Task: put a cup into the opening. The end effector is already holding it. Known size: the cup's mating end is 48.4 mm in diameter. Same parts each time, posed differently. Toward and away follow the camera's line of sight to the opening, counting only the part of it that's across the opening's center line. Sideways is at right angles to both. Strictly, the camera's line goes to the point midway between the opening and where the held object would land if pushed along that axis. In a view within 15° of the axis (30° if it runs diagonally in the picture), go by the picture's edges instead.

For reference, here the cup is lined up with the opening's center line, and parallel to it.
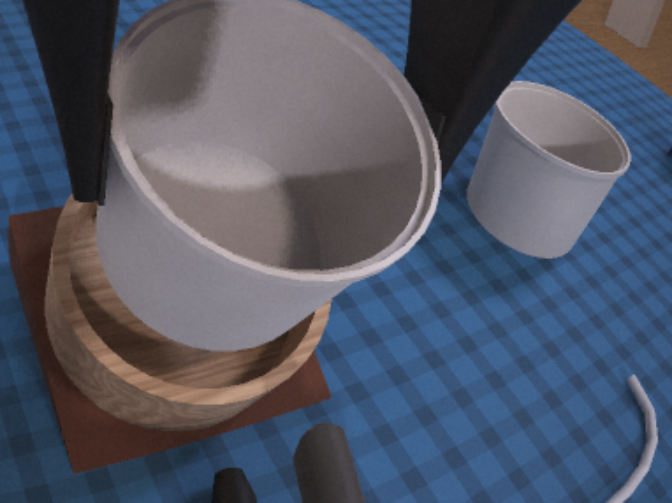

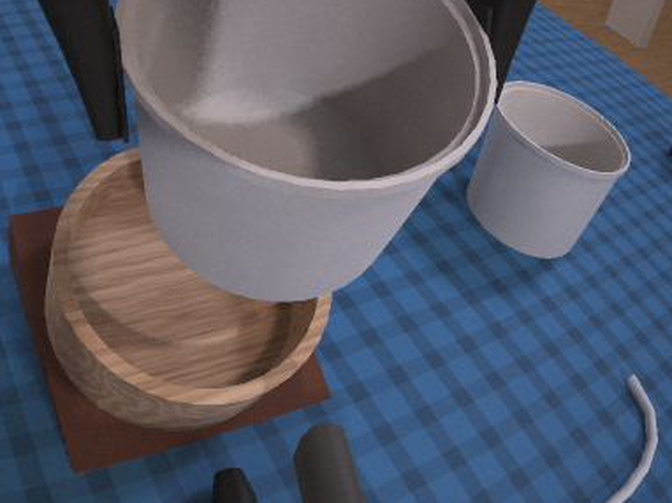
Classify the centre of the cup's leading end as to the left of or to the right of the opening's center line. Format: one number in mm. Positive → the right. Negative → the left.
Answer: 4

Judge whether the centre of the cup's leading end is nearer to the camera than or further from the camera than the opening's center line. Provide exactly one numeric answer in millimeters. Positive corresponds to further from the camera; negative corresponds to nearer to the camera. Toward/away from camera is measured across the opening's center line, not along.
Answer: 7

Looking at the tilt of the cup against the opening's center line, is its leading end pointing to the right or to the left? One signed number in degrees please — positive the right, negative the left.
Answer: 10

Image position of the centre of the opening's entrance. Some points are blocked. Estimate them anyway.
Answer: (199, 261)

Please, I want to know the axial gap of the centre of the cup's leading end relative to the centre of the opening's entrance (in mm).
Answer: 27

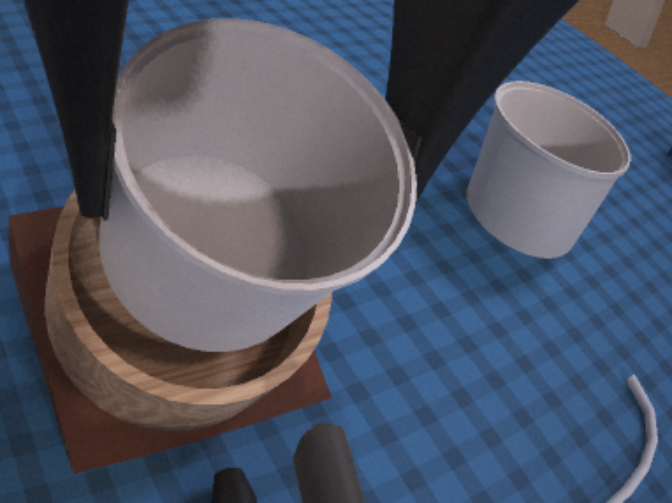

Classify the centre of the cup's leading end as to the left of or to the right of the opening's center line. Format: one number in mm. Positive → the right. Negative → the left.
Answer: 0

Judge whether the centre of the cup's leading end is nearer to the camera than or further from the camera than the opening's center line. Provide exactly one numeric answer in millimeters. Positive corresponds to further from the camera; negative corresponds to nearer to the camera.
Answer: 4

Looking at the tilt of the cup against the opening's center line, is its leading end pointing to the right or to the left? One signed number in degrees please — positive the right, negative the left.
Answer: 0

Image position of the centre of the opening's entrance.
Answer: (199, 261)

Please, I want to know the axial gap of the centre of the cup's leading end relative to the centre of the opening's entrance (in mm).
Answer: 1

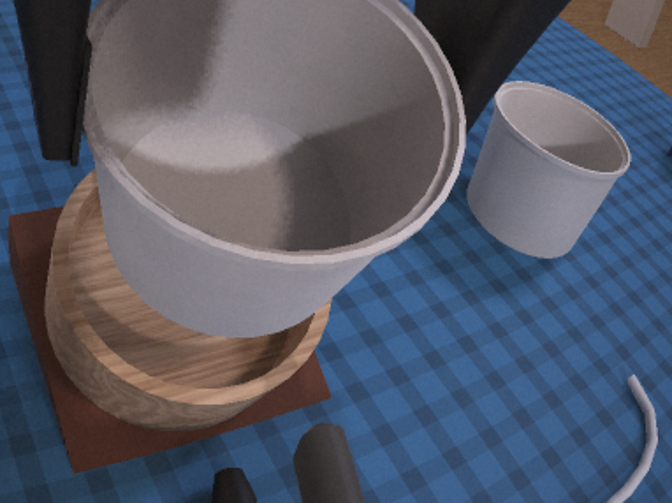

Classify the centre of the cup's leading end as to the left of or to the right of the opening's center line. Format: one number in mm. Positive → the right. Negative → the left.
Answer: 1

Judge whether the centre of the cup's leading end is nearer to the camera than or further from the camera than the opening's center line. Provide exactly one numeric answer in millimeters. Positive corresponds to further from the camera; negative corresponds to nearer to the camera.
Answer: -1

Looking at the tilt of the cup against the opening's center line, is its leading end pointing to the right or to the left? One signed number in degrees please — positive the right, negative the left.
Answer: 6

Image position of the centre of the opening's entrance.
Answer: (199, 261)

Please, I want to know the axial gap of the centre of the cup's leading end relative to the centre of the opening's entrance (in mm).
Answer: 23

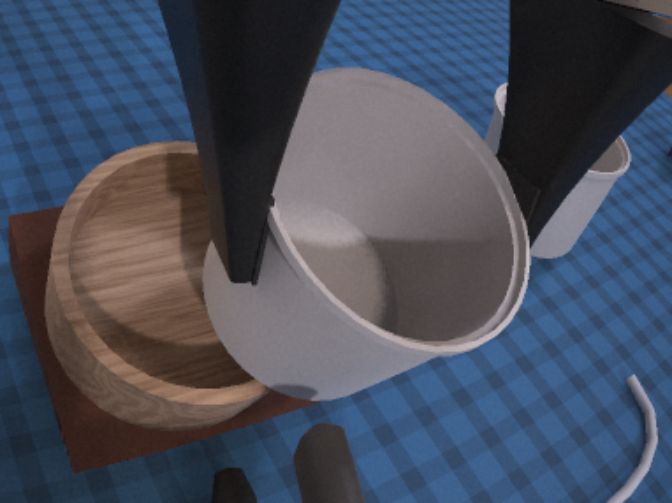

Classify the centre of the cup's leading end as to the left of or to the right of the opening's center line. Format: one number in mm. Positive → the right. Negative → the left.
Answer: 23

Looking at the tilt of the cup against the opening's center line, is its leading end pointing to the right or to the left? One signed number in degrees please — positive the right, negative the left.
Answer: -2

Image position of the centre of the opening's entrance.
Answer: (199, 261)

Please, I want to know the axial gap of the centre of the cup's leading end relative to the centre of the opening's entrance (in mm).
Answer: 3

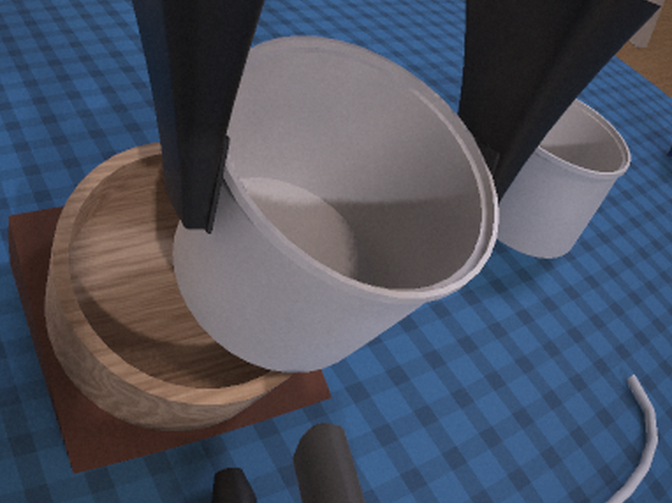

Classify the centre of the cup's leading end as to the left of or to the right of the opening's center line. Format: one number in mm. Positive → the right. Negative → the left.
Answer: 15

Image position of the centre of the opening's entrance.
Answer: (199, 261)

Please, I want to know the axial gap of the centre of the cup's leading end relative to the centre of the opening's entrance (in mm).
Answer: 4
